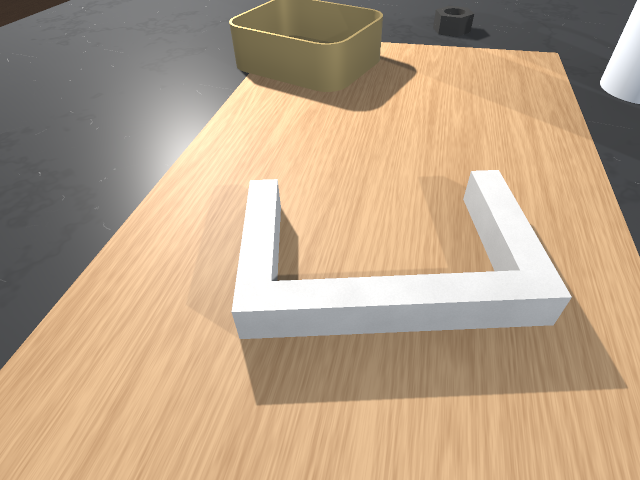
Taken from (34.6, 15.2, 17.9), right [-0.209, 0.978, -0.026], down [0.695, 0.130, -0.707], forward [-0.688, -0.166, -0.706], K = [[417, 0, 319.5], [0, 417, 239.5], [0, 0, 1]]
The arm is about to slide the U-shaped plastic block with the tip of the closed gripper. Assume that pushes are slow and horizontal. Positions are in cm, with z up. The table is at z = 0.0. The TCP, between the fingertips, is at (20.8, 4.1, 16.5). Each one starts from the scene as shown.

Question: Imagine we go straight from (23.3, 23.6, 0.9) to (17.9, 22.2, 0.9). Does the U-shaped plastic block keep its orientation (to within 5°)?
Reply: No

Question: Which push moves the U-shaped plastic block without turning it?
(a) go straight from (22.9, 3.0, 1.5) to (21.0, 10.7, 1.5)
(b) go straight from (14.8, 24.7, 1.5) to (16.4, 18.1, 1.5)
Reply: (a)

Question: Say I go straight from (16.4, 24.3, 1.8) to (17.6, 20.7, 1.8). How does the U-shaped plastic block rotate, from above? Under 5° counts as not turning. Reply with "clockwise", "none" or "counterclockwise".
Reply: none

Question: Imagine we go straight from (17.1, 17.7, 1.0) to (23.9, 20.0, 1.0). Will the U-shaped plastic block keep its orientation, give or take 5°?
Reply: No

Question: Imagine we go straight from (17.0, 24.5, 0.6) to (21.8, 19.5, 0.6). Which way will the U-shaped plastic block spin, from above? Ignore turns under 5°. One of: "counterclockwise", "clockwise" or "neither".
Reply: clockwise

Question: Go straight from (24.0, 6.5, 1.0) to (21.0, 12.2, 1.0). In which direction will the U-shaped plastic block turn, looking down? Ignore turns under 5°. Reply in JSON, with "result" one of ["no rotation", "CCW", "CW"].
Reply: {"result": "no rotation"}

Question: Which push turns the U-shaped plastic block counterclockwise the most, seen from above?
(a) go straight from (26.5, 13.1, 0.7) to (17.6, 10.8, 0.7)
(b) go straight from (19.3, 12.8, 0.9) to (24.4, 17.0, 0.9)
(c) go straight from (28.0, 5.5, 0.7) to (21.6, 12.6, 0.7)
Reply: (b)

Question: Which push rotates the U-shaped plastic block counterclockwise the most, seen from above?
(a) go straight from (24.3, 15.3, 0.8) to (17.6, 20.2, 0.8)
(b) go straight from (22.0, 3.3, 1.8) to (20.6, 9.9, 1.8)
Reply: (a)

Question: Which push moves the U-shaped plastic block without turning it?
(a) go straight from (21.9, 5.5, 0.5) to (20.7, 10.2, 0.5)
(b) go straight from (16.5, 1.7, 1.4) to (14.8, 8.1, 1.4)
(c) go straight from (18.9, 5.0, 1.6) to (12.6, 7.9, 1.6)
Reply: (a)
